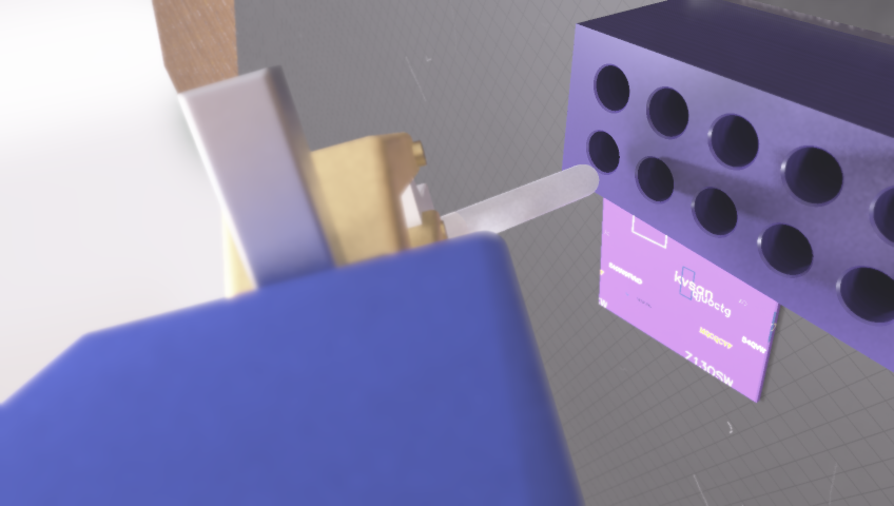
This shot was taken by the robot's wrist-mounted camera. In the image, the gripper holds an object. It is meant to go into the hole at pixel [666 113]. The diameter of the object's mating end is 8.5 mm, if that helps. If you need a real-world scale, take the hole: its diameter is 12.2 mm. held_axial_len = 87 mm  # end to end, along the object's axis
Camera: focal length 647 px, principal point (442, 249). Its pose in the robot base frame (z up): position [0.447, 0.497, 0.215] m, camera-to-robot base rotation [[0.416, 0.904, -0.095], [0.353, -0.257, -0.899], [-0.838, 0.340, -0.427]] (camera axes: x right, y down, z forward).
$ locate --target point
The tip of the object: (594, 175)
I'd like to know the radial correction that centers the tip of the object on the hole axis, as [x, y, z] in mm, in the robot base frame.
[-5.5, 18.1, 0.0]
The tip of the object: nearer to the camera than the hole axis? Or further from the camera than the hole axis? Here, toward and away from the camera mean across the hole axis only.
further
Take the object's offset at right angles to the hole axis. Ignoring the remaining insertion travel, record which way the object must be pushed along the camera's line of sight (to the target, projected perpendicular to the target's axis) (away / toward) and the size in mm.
Toward, 17 mm
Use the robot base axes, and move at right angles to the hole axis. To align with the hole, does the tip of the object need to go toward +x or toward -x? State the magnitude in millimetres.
-x, 6 mm
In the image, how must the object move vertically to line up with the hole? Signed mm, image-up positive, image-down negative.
+8 mm
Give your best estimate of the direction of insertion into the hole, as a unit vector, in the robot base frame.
[0.00, 0.00, -1.00]
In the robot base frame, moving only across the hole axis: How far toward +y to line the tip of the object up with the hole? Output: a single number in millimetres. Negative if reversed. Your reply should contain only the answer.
18
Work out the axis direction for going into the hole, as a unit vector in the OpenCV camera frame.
[0.84, -0.34, 0.43]
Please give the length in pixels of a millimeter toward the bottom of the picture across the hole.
4.1
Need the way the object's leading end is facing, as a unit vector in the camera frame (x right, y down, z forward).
[0.84, -0.34, 0.43]
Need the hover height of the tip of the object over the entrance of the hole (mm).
14 mm
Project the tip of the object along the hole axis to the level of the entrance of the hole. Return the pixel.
(631, 161)
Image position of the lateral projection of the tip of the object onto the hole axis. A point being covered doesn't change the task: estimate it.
(626, 127)
